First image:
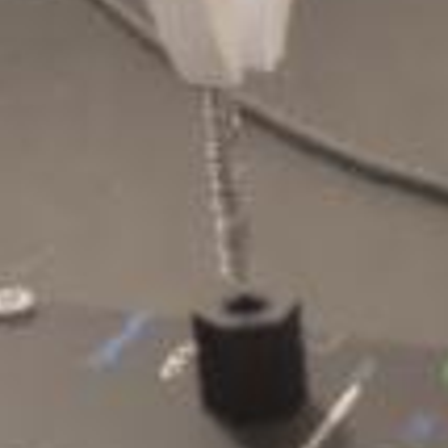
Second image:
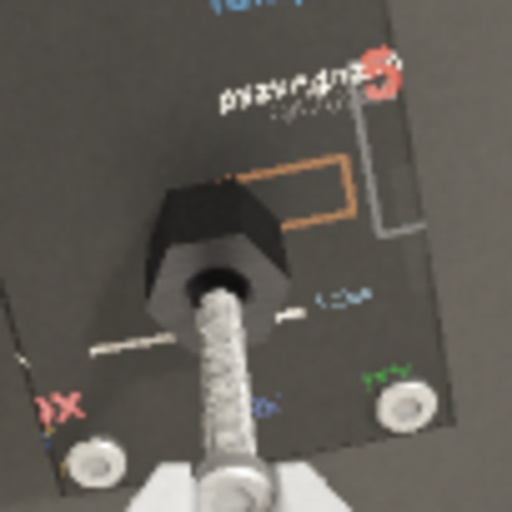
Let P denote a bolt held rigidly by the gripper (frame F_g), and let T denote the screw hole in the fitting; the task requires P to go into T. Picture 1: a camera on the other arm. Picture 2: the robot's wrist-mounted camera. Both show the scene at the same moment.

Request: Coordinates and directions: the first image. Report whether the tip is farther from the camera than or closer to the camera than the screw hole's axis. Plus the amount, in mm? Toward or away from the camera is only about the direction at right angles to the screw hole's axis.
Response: 0 mm
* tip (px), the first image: [239, 278]
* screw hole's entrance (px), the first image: [244, 304]
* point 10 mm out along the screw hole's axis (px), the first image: [237, 231]
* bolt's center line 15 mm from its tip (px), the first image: [227, 168]
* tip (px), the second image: [219, 308]
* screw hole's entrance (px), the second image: [218, 296]
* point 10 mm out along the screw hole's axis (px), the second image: [221, 347]
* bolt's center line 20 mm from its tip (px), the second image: [227, 423]
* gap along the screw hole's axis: 3 mm
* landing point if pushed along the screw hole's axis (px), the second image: [218, 291]
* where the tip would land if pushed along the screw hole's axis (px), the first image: [241, 303]
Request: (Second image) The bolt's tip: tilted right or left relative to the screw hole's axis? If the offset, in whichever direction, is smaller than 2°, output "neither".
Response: neither
